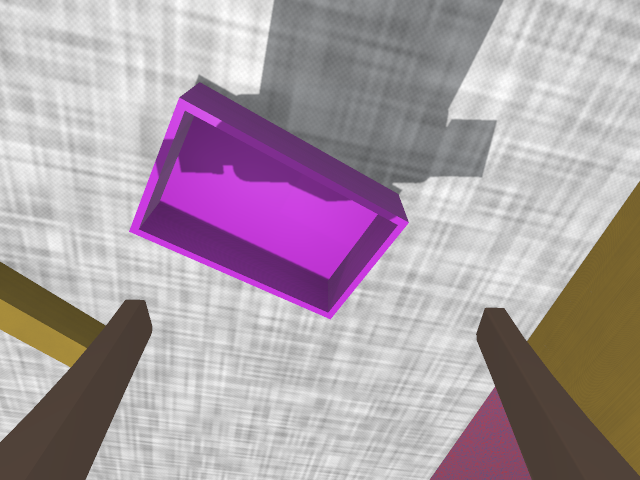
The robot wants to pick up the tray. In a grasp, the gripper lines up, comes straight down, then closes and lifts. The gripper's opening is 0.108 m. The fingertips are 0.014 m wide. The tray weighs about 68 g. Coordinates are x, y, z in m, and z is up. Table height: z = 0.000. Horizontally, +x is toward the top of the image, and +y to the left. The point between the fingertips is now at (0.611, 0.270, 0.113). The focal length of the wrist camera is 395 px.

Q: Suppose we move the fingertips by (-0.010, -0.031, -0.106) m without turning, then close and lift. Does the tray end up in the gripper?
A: Yes

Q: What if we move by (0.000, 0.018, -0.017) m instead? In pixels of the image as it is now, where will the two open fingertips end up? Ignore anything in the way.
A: (117, 280) and (415, 287)

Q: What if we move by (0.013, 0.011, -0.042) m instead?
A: (153, 216) and (424, 223)

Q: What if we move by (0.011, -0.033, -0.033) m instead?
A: (260, 232) and (542, 238)

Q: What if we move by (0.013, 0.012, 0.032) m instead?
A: (36, 364) and (485, 374)
